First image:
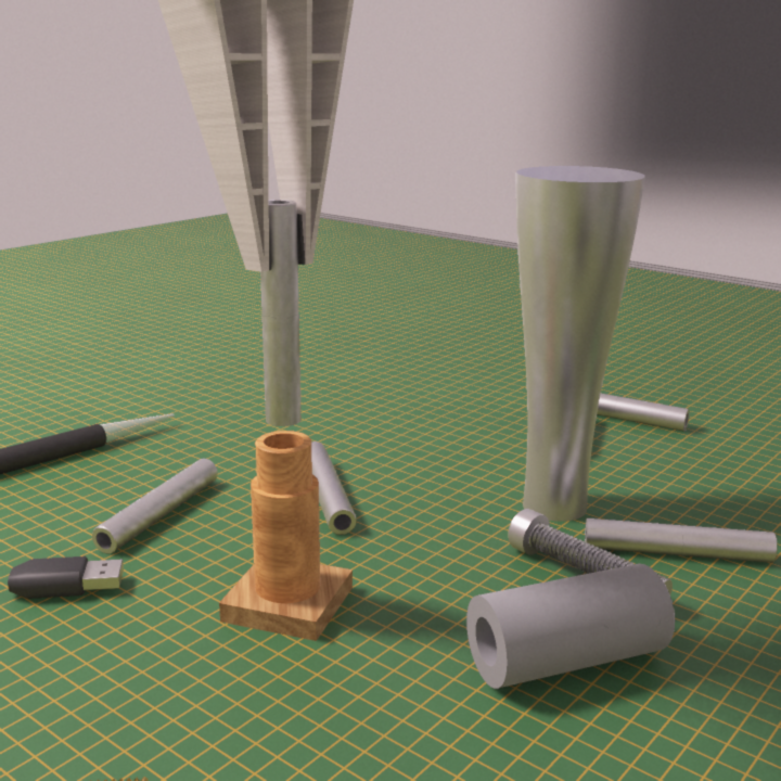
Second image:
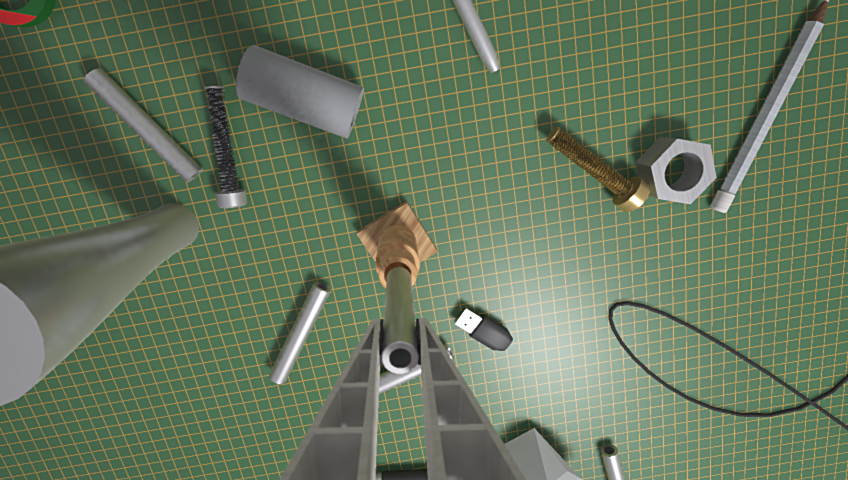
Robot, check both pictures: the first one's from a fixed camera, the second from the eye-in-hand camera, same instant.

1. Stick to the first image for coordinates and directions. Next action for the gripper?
Shift the gripped tube 1.1 mm further from the camera. Then slide it straight in.
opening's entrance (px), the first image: (283, 440)
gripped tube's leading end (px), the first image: (283, 419)
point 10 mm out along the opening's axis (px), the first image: (282, 411)
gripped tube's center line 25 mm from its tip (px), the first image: (281, 342)
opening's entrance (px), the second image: (397, 275)
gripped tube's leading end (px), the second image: (398, 278)
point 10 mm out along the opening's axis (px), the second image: (397, 283)
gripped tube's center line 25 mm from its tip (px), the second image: (399, 301)
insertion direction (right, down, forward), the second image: [-0.04, -0.28, 0.96]
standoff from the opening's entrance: 7.5 mm
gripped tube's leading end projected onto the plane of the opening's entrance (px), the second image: (398, 273)
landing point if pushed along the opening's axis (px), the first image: (284, 442)
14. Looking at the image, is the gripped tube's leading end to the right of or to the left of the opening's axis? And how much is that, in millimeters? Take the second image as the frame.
0.5 mm right
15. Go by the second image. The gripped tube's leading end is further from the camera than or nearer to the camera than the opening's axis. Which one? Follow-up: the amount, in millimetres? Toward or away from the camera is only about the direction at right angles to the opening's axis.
0.9 mm nearer
